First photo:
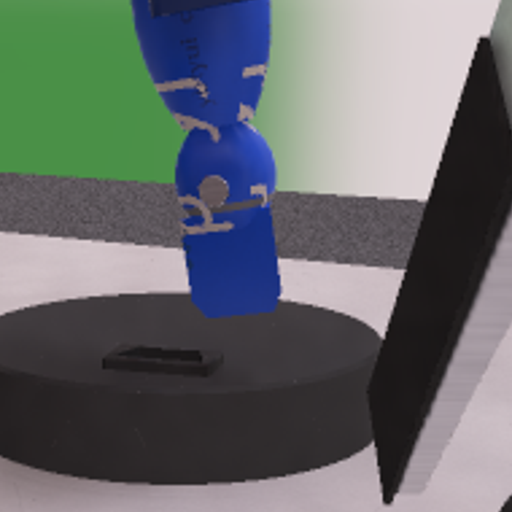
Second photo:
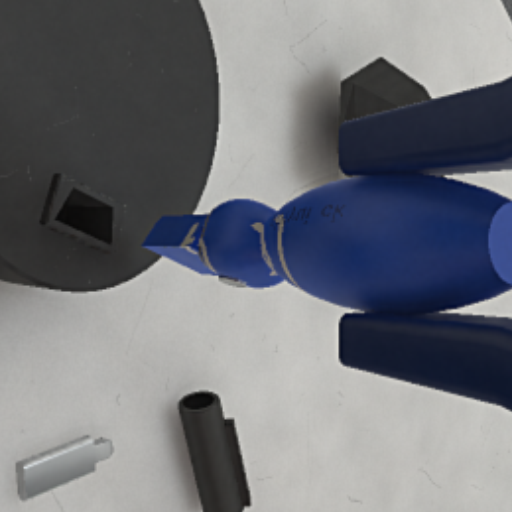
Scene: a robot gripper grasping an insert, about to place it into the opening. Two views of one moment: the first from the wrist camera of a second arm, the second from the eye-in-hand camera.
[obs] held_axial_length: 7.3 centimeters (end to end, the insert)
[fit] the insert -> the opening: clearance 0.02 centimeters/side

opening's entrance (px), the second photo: (88, 215)
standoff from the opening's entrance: 9.1 mm
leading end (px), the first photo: (245, 311)
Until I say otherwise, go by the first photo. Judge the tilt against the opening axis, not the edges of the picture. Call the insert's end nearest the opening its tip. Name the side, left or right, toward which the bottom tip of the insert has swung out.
right
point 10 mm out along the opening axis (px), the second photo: (122, 216)
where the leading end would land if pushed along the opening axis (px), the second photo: (136, 241)
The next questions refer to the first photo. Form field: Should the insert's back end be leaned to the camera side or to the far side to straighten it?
The back end should be leaned 3° to the camera side.
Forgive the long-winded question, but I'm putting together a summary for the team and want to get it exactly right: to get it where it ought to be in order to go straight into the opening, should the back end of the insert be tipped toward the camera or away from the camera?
Toward
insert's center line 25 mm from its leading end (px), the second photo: (252, 243)
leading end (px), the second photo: (167, 243)
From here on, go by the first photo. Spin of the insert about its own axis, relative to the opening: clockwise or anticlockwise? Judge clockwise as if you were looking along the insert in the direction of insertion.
clockwise
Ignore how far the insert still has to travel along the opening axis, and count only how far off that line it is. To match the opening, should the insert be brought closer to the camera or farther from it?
Farther
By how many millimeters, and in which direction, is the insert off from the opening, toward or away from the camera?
4.7 mm toward the camera
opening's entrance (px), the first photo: (163, 353)
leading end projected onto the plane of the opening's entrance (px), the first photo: (243, 360)
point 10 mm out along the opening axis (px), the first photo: (163, 300)
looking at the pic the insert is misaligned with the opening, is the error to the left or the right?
to the right
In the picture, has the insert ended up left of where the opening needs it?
No
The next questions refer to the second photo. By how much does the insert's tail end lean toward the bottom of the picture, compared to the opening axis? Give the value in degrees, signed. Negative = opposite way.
-3
